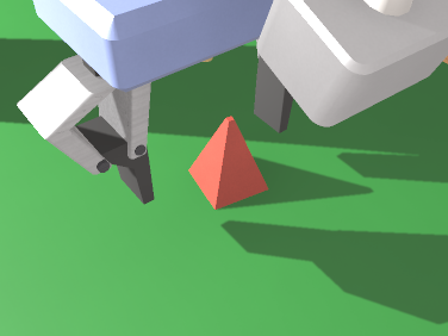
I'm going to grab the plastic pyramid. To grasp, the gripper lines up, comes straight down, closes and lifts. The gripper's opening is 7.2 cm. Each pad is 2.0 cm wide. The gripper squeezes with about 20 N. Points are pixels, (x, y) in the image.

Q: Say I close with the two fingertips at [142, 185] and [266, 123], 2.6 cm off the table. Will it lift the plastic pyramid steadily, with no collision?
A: Yes
